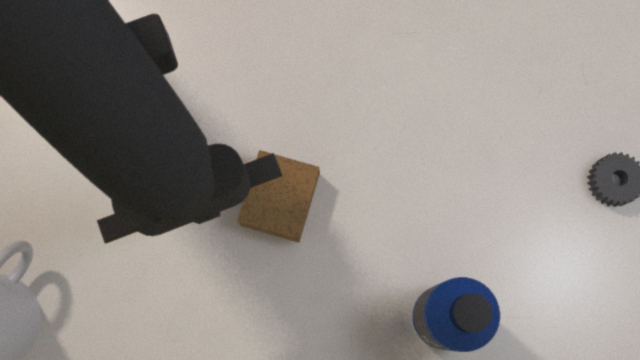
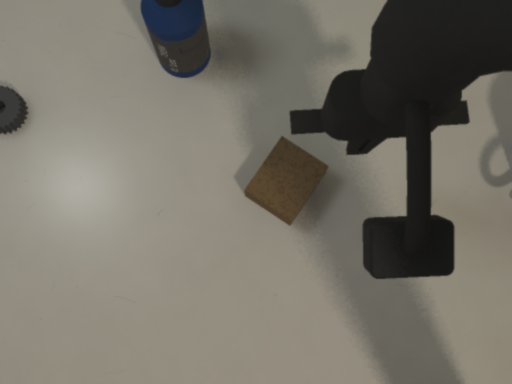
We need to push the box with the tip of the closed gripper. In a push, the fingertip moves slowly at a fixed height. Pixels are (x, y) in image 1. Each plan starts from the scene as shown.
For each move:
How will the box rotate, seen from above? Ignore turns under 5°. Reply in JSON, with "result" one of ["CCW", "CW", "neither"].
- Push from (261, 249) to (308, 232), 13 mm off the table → {"result": "CCW"}
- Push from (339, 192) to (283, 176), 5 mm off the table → {"result": "CCW"}
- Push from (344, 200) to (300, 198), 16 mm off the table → {"result": "neither"}
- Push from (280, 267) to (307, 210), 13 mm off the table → {"result": "CCW"}
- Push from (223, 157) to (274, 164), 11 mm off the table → {"result": "CW"}
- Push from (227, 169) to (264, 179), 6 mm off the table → {"result": "CW"}
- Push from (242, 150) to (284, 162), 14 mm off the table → {"result": "CW"}
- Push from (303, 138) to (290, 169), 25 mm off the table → {"result": "neither"}
